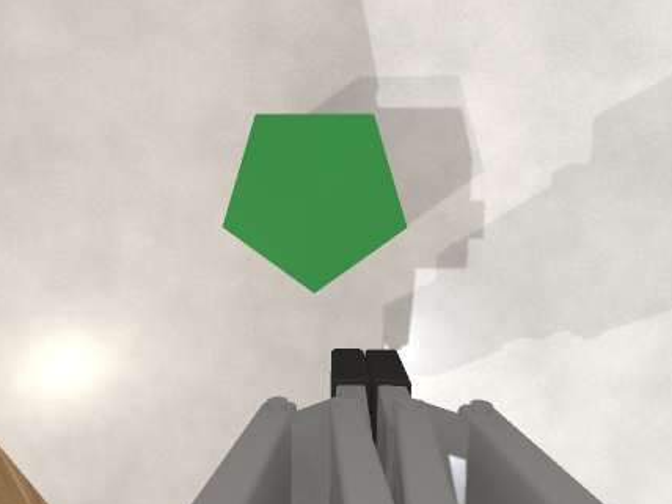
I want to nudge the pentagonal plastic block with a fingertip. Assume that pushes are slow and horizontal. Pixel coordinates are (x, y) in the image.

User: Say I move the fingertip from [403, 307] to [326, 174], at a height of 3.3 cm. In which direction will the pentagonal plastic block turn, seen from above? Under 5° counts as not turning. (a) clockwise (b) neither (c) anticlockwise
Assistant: c

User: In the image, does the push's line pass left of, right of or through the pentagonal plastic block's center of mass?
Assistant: Right of it

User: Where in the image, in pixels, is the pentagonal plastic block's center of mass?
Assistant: [316, 198]

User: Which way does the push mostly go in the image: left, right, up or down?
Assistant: up
